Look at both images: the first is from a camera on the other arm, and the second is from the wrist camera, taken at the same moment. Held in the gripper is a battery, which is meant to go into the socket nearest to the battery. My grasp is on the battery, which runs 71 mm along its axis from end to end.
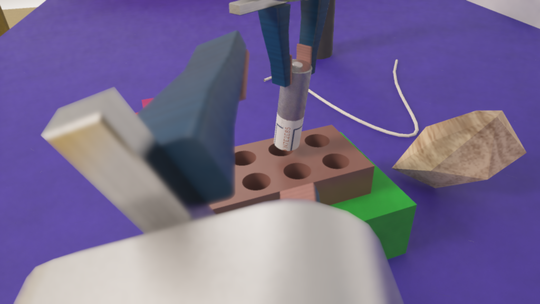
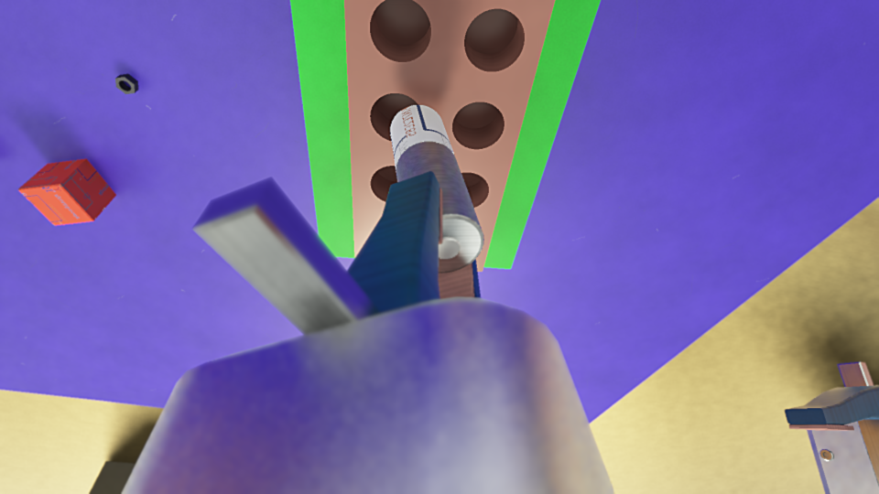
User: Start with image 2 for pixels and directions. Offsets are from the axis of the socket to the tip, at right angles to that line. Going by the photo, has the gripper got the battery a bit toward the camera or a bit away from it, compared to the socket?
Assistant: A bit toward the camera, 1.8 mm.
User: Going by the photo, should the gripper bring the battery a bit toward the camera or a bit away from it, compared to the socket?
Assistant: A bit away from the camera, 1.8 mm.
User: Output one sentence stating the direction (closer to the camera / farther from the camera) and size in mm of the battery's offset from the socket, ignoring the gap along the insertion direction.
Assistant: The battery is 1.8 mm closer to the camera.
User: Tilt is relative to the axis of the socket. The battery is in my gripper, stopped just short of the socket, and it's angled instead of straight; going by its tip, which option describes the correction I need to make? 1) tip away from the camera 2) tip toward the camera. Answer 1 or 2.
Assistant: 2
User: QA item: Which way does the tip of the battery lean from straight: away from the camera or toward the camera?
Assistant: The tip leans 4° away from the camera.
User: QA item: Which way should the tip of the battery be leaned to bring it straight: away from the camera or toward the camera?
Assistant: The tip should be leaned 4° toward the camera.
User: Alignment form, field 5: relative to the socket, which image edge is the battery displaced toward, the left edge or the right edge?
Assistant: Right edge
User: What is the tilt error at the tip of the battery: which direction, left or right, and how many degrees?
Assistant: Left, 8°
